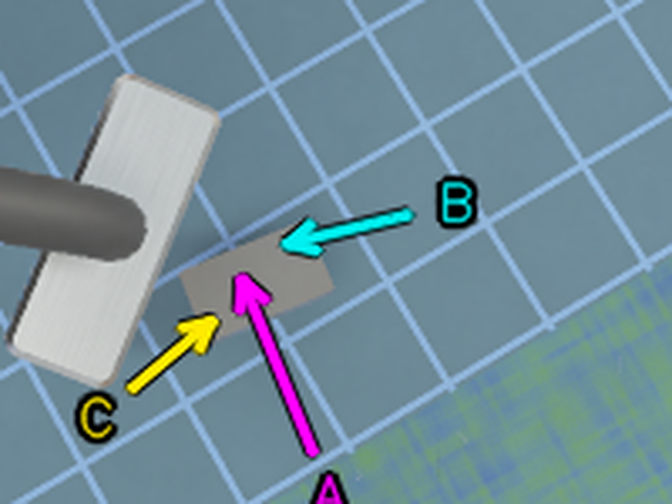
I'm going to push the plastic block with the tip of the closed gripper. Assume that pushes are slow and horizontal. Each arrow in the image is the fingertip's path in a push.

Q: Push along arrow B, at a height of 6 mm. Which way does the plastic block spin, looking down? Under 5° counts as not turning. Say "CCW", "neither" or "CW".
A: CCW
